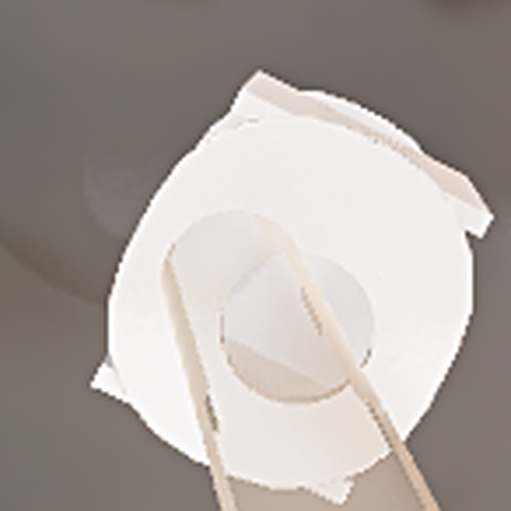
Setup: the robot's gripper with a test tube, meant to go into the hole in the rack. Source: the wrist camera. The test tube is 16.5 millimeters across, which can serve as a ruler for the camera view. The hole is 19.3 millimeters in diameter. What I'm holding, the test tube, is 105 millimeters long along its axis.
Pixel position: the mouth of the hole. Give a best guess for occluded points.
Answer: [297, 329]
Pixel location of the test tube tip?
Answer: [231, 275]
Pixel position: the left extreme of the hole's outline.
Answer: [220, 330]
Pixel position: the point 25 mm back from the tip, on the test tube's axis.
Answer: [265, 358]
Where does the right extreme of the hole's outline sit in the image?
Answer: [375, 328]
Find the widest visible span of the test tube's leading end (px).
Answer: 129
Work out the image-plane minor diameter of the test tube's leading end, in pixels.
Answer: 118
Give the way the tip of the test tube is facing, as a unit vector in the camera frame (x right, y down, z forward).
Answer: [-0.26, -0.28, 0.92]
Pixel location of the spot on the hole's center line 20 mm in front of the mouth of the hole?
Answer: [293, 366]
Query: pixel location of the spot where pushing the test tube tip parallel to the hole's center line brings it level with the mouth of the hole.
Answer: [238, 258]
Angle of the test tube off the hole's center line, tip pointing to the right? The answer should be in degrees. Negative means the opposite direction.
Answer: -11
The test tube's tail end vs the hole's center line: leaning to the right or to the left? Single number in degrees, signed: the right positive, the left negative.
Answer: 11
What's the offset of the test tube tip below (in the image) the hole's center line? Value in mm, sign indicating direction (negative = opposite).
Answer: -9.0
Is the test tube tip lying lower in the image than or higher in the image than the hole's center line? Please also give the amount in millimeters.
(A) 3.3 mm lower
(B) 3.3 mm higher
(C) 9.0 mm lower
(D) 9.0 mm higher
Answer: D
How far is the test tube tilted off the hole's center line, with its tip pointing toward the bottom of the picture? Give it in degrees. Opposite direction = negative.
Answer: -10
